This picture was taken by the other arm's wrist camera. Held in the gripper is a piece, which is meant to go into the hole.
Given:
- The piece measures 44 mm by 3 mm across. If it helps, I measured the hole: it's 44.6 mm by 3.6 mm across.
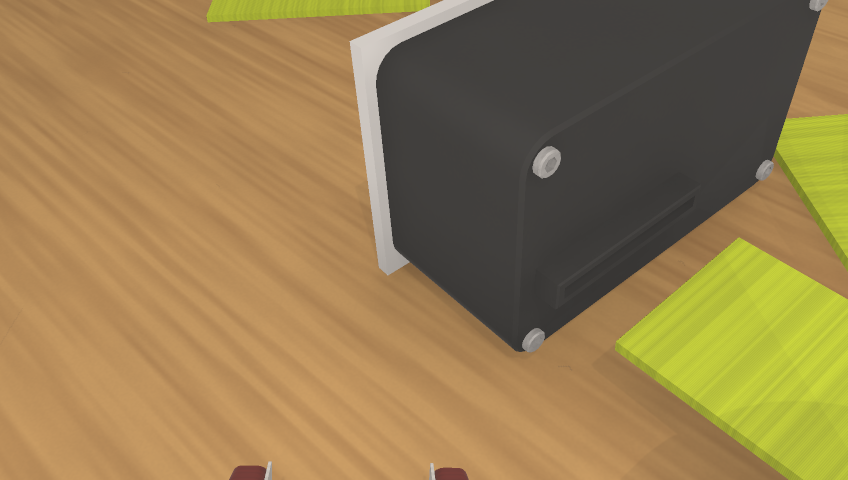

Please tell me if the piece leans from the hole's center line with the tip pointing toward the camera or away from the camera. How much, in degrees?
0°
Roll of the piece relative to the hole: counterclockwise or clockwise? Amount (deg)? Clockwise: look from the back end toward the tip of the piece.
Counterclockwise, 3°
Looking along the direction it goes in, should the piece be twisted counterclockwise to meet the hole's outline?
No.
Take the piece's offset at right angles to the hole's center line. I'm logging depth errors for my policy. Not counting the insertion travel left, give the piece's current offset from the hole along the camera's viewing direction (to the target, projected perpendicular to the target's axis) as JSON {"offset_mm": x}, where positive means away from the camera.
{"offset_mm": 8.4}
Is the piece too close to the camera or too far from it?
Too far
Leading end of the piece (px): (679, 290)
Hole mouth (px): (632, 244)
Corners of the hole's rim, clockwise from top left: (565, 288), (695, 195), (692, 206), (563, 299)
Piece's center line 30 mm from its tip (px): (801, 370)
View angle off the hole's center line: 67°
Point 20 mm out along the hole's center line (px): (707, 293)
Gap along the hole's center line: 11.9 mm
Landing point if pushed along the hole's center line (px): (637, 263)
